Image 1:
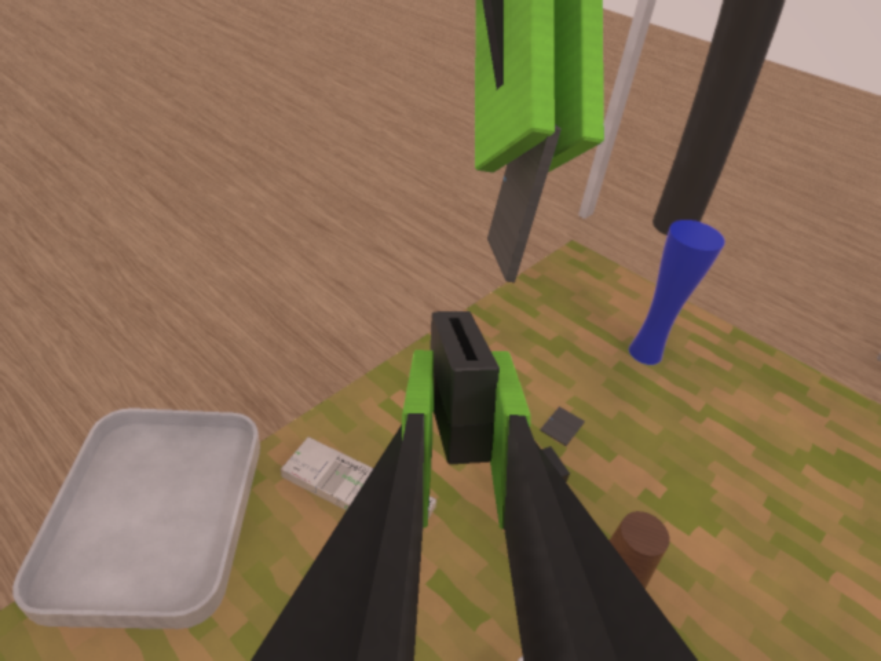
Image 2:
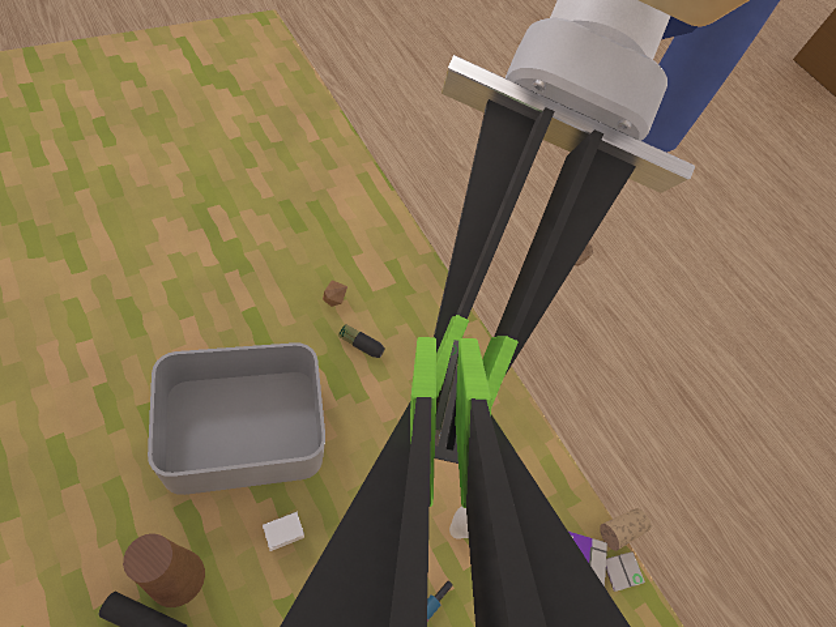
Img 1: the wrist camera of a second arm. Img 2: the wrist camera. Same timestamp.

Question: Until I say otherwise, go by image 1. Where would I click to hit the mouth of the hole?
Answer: (462, 336)
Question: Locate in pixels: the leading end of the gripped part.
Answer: (499, 259)
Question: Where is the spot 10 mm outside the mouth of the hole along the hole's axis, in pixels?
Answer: (464, 296)
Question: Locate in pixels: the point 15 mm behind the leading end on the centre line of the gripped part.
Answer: (517, 196)
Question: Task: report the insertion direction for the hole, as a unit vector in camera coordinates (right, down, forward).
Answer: [-0.04, 0.91, 0.41]
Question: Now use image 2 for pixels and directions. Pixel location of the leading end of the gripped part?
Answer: (443, 407)
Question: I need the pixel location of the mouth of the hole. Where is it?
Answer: (456, 413)
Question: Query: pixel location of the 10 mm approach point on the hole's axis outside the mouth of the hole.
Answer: (462, 412)
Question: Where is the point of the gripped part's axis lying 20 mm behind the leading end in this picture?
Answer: (445, 393)
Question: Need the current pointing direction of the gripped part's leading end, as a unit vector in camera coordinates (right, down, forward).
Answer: [0.01, 0.34, 0.94]
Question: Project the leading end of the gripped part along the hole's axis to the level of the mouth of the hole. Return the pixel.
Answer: (434, 410)
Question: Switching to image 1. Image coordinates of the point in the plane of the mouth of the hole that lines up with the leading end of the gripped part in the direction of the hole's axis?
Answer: (493, 334)
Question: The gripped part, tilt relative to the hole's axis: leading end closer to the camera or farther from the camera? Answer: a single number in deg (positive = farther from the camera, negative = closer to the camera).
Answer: 4
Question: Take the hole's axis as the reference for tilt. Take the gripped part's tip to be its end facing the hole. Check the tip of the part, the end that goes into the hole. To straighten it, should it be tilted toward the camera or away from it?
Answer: Toward the camera
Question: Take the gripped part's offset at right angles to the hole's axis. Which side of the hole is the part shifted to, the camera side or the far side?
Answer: The far side, 2.3 mm.
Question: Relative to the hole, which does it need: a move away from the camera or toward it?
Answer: toward
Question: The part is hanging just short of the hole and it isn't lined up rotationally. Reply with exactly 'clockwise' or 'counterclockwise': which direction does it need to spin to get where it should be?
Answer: counterclockwise
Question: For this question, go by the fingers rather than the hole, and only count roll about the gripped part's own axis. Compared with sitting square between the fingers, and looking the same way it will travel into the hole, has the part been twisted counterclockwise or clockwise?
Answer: clockwise
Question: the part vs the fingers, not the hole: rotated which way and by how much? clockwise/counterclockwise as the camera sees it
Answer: clockwise, 12°
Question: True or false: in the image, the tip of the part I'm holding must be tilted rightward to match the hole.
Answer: True
